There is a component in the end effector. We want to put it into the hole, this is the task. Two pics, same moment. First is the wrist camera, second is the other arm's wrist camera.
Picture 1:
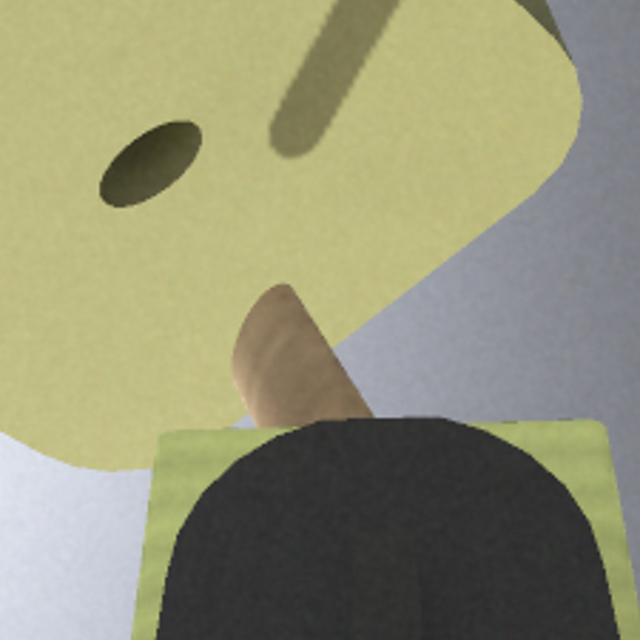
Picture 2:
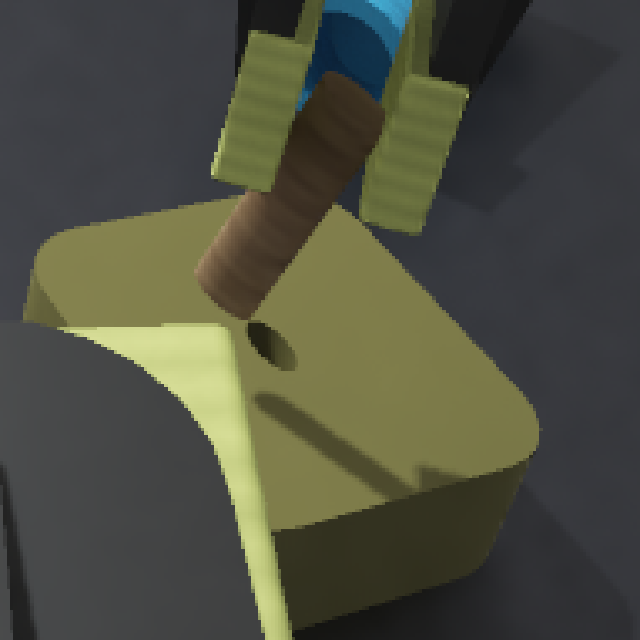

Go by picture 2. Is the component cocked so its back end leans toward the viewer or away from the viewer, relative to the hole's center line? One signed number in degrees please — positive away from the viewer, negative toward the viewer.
-12
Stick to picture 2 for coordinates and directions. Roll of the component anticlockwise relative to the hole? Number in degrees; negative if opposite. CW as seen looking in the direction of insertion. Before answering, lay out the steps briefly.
Across its tip, its midline runs from (197, 268) to (249, 318)
Matched to the hole, that would run from (207, 263) to (238, 323)
So it's rolled about 23° anticlockwise
Answer: 23
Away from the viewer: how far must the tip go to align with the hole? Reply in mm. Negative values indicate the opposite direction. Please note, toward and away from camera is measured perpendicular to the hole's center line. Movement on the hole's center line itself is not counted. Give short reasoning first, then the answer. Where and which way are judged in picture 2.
Picture 2: tip at (223, 293), hole at (271, 345)
Picture 1: tip at (264, 339), hole at (150, 164)
Let g be the gap along the axis, d the offset away from picture 2's camera, and s the offset to the right in picture 2
s ≈ -7.8 mm
In picture 2 it looks 4.4 mm out along the axis: 0.77 g + 0.63 d + 0.01 s = 4.4
In picture 1 it looks 7.8 mm across the axis (right is positive): -1.0 d - 0.05 s = 7.8
Solving: g = 11.9 mm, d = -7.4 mm
Answer: 7.4
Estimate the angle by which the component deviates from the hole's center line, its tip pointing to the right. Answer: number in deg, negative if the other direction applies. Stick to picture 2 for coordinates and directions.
-12
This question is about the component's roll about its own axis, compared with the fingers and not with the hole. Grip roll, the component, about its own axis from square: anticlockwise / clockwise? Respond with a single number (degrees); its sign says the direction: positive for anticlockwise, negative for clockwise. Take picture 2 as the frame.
-27
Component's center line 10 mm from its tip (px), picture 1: (305, 410)
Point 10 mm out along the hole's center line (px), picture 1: (154, 249)
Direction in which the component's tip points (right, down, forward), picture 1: [-0.33, -0.41, 0.85]
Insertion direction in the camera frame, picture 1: [-0.14, -0.62, 0.77]
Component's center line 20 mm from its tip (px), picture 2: (287, 200)
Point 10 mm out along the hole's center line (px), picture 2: (289, 288)
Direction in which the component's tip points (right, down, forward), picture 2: [-0.26, 0.59, 0.77]
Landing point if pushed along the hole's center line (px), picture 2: (203, 362)
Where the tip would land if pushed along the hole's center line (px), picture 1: (252, 235)
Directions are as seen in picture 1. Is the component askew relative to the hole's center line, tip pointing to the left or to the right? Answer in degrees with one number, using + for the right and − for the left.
-12
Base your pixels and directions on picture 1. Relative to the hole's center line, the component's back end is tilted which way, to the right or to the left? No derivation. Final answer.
Right
